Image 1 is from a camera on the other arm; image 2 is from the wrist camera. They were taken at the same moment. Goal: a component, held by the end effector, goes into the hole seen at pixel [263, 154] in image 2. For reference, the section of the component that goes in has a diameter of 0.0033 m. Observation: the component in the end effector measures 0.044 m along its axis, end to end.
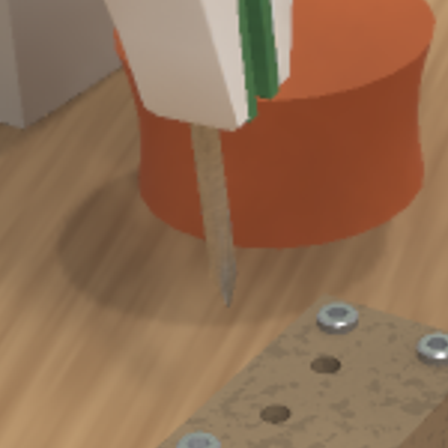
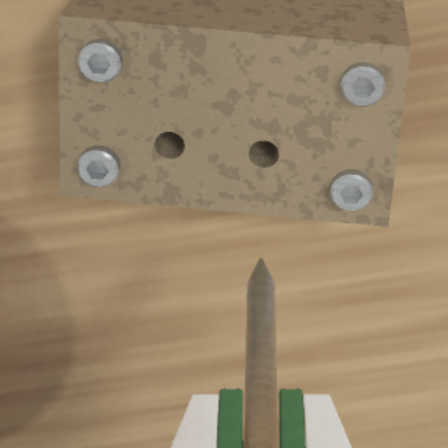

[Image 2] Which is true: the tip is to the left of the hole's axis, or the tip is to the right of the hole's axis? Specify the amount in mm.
right, 1.4 mm
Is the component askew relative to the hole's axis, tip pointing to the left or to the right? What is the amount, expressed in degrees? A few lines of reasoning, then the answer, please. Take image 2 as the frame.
Tip at (261, 259)
20 mm back along its center line: (261, 379)
If it were straight, that would be at (246, 376)
The difference has a component of 14.6 px to the right
At about 9.9 px/mm, that's 14.6 / 9.9 = 1.5 mm
Its rear end leans asin(1.5 / 20) = 4° that way, so its tip points to the left
Answer: left, 4 degrees
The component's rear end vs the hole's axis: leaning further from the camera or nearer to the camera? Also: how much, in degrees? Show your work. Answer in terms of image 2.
Tip at (261, 259)
20 mm back along its center line: (261, 379)
If it were straight, that would be at (246, 376)
The difference has a component of 1.2 px further from the camera
At about 7.99 px/mm, that's 1.2 / 7.99 = 0.2 mm
Its rear end leans asin(0.2 / 20) = 1° that way, so its tip points nearer to the camera
Answer: further, 1 degree
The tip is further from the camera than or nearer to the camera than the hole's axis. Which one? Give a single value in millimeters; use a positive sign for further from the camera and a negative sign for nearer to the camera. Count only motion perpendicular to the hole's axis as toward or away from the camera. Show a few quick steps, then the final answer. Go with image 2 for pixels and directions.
Image 2: tip at (261, 259), hole at (263, 154)
Image 1: tip at (228, 306), hole at (275, 414)
Let g be the gap along the axis, d the offset away from image 2's camera, and s the offset to the right in image 2
s ≈ 1.4 mm
In image 2 it looks 12.3 mm out along the axis: 0.49 g + 0.87 d - 0.01 s = 12.3
In image 1 it looks 13.7 mm out along the axis: 0.81 g + 0.35 d - 0.47 s = 13.7
Solving: g = 15.3 mm, d = 5.5 mm
Answer: +5.5
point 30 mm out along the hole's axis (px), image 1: (264, 212)
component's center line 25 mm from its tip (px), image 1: (205, 135)
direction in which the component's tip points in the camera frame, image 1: [0.09, 0.78, 0.62]
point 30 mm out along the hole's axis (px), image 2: (243, 296)
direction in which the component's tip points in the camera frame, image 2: [0.00, -0.34, 0.94]
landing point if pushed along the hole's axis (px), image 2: (269, 191)
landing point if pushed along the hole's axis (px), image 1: (234, 406)
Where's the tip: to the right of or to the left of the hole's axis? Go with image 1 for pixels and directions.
left
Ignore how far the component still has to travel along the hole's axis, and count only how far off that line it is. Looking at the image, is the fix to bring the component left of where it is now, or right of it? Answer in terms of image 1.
The fix is to bring it right.
